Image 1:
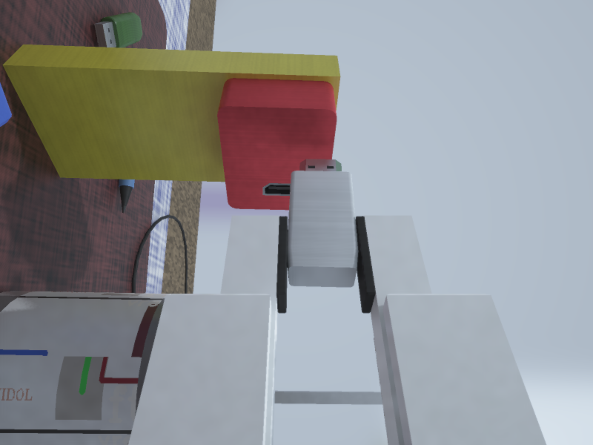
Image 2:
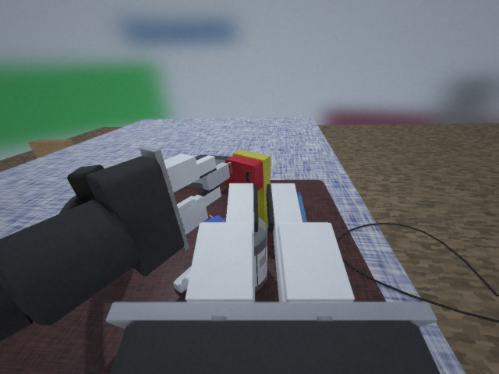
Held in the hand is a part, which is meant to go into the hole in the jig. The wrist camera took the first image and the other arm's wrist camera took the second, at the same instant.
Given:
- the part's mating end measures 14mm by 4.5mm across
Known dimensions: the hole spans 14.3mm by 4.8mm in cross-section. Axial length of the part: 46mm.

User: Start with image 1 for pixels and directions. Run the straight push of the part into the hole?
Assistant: Not yet. Twist the part 2.1 degrees clockwise, as seen from its back end. Shift the part 0.0135 m left and 0.0192 m farther from the camera. Then guide it straight in.
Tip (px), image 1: [320, 163]
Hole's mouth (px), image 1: [283, 189]
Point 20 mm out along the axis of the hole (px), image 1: [282, 228]
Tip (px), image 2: [230, 167]
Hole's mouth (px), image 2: [247, 177]
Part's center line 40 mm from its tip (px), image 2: [208, 181]
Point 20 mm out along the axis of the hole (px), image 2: [237, 183]
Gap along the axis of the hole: 0.0081 m
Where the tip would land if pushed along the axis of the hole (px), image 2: [234, 164]
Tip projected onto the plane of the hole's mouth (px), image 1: [319, 148]
